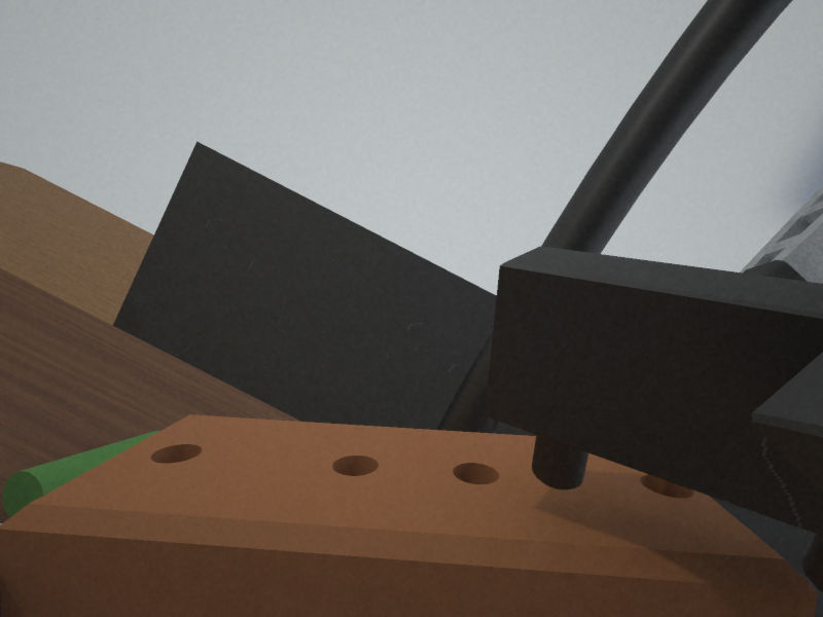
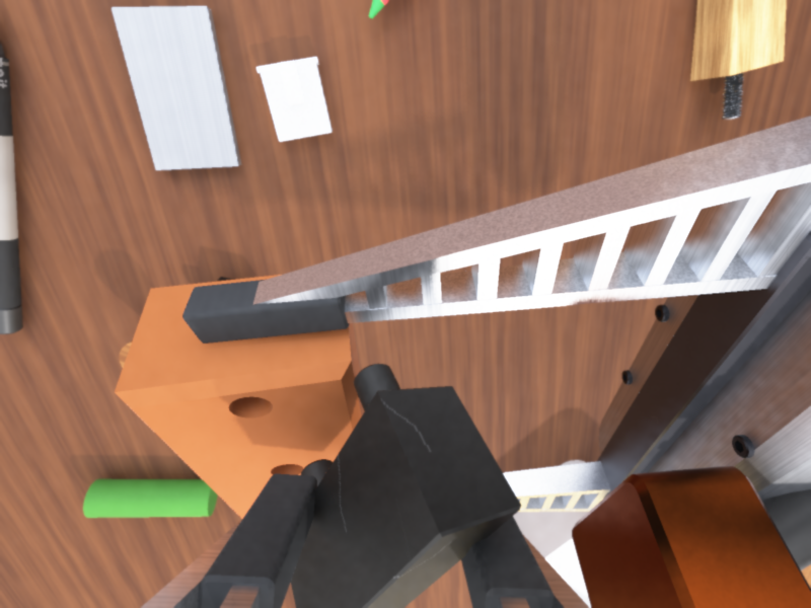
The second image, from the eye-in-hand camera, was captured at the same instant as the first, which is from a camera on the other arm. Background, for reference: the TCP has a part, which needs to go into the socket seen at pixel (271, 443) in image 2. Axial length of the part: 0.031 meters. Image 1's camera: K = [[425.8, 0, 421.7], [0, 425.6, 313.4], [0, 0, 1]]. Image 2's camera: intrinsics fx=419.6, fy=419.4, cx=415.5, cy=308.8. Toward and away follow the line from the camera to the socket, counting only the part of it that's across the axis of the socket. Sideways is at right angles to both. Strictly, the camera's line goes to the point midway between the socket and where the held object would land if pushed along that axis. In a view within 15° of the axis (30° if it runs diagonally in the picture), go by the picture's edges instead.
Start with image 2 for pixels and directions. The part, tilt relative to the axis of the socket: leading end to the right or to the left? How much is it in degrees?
14° left
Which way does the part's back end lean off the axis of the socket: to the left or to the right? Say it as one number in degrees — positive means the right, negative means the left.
+14
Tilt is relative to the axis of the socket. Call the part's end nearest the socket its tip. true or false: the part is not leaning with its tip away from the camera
false
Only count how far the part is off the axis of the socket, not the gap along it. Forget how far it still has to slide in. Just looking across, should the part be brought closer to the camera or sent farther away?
farther away
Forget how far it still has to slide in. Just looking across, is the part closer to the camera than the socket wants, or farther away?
closer
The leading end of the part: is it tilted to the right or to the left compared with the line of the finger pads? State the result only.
Left
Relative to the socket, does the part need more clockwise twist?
No.
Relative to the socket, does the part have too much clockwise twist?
Yes.
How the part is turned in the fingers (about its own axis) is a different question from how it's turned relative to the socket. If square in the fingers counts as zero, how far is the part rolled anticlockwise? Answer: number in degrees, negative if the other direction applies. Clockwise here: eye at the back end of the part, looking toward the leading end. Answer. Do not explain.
-23
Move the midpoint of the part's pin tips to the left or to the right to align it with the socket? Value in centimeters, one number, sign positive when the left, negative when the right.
+1.42
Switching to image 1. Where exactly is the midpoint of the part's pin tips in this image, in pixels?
(679, 523)
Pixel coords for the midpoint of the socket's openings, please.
(570, 479)
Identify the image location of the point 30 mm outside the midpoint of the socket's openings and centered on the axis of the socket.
(584, 300)
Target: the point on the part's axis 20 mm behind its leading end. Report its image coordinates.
(722, 385)
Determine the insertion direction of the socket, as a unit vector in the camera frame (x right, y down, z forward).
[-0.05, 0.99, 0.09]
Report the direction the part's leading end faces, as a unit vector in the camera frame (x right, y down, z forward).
[-0.04, 0.94, 0.34]
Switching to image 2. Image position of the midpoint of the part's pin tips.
(341, 425)
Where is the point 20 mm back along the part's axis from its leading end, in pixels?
(375, 523)
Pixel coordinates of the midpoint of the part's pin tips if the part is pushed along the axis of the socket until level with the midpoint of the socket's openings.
(340, 412)
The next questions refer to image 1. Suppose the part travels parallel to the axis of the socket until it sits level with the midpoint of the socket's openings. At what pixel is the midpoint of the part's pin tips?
(677, 543)
